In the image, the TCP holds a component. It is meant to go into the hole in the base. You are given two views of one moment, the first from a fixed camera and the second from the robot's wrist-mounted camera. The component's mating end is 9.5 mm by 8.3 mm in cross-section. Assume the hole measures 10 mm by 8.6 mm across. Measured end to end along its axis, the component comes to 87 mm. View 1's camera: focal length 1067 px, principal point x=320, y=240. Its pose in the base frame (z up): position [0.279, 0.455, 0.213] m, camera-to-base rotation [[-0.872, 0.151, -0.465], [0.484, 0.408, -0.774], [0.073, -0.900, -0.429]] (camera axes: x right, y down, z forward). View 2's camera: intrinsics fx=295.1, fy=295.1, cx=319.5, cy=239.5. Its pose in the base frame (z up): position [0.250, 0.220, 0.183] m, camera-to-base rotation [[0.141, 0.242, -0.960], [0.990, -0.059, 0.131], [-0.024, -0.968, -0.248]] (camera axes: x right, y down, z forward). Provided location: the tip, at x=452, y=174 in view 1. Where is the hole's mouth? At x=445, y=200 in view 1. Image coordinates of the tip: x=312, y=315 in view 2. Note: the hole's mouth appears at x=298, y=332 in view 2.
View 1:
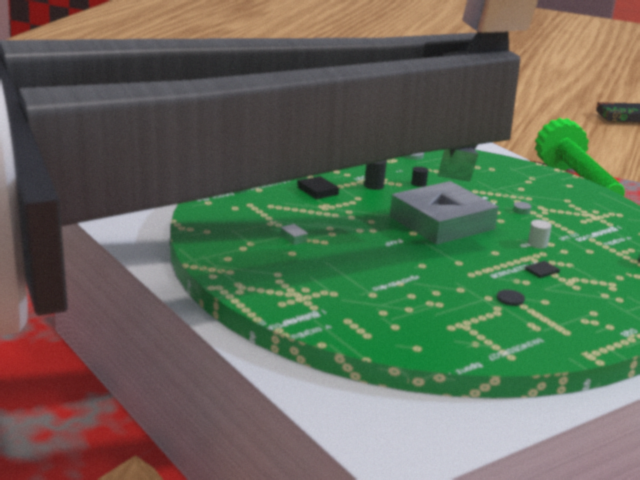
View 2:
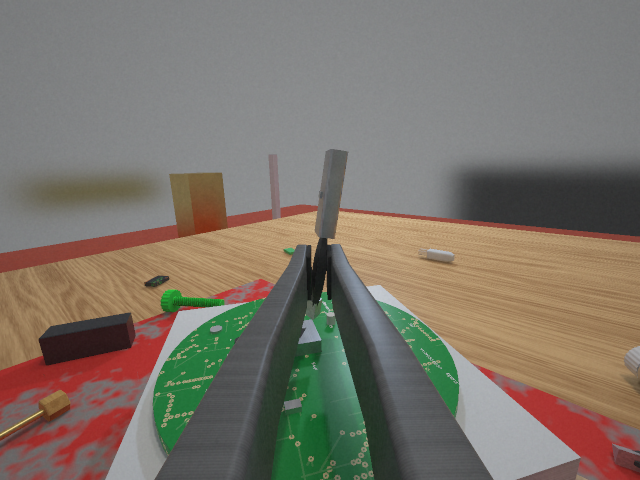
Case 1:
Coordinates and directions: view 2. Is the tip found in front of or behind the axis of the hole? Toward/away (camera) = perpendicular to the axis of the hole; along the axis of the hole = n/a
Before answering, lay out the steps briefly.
View 2: tip at x=312, y=315, hole at x=298, y=332
View 1: tip at x=452, y=174, hole at x=445, y=200
Let g be the gap along the axis, d the offset away from view 2's camera, and s the offset to the right in view 2
s ≈ 8.2 mm
In view 2 it looks 7.9 mm out along the axis: 0.85 g + 0.52 d - 0.01 s = 7.9
In view 1 it looks 1.2 mm across the axis (right is positive): 0.83 d + 0.56 s = 1.2
Solving: g = 11.9 mm, d = -4.1 mm
=> In front

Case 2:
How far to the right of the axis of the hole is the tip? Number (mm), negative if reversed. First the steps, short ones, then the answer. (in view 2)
Tip at x=312, y=315, hole at x=298, y=332
Gap along the axis ≈ 11.9 mm
Pushed straight in, it lands at x=312, y=335
Its miss has a component of 14.6 px to the right
Scale that way ≈ 1.79 px/mm
Offset = 14.6 / 1.79 = 8.2 mm
=> 8.2

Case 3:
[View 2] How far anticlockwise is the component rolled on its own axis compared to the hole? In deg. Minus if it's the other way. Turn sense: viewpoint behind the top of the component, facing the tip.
-6

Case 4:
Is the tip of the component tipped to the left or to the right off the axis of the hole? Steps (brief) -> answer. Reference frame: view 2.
Tip at x=312, y=315
50 mm back along its center line: x=325, y=225
If it were straight, that would be at x=309, y=225
The difference has a component of 16.6 px to the right
At about 1.97 px/mm, that's 16.6 / 1.97 = 8.4 mm
Its top leans asin(8.4 / 50) = 10° that way, so its tip points to the left
=> Left

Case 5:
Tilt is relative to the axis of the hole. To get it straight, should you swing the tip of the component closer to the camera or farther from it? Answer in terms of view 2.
farther

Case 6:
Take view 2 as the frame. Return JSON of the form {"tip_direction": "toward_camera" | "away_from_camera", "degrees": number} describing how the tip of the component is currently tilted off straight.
{"tip_direction": "toward_camera", "degrees": 2}

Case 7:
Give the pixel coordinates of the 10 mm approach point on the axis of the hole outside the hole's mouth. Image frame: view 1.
x=449, y=168

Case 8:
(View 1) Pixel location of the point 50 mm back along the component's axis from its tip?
x=500, y=6

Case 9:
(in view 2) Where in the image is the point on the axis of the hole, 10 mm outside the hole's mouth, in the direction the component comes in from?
x=297, y=316

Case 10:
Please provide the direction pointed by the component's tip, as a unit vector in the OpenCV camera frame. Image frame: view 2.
[-0.14, 0.97, 0.20]

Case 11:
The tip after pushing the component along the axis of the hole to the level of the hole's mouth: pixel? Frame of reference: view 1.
x=447, y=213
